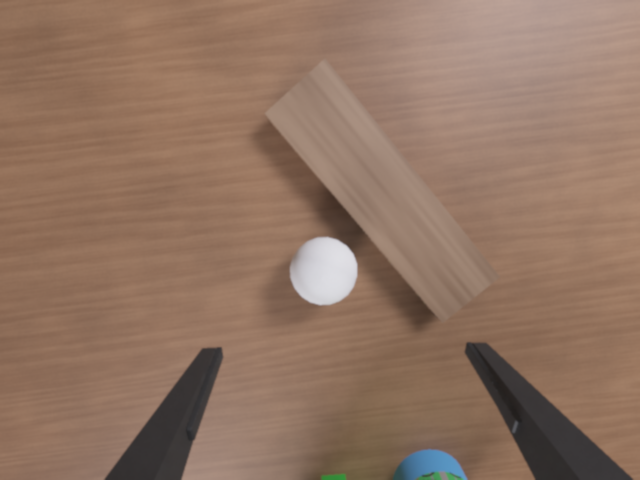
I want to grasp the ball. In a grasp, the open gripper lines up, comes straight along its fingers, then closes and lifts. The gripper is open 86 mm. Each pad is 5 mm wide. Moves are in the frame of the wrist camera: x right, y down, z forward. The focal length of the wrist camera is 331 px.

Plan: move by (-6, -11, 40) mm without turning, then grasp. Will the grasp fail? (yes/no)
yes
